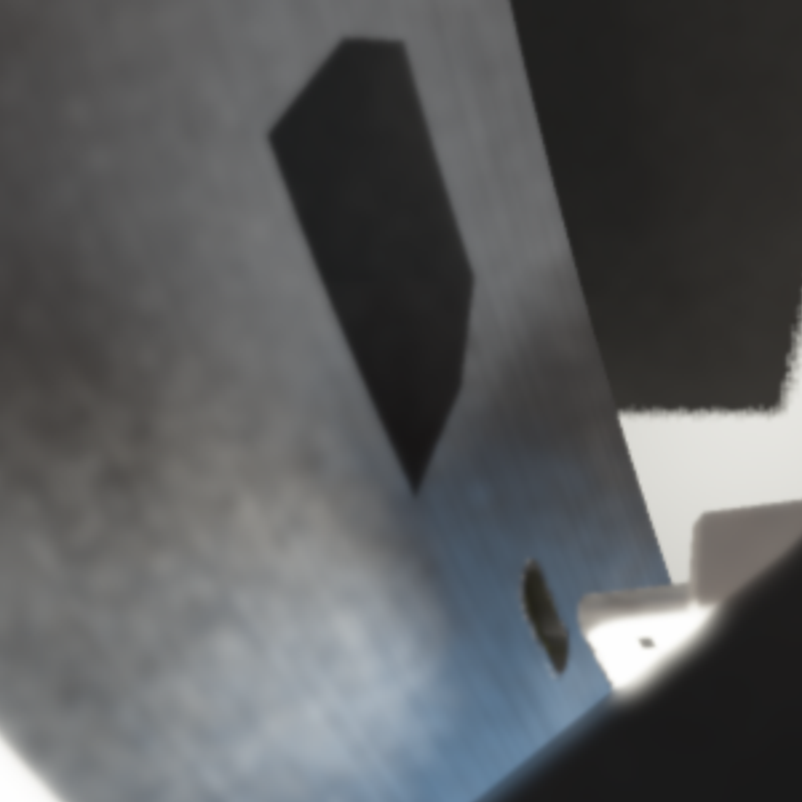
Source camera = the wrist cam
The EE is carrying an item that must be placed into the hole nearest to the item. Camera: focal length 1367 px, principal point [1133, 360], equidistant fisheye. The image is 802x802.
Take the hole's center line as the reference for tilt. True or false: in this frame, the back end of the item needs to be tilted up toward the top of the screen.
False

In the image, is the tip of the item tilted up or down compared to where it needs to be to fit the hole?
down

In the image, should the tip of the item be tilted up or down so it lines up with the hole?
up

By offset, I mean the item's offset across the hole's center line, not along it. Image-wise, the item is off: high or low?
Low

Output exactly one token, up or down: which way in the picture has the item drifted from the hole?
down

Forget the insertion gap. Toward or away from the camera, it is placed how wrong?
Too much toward the camera
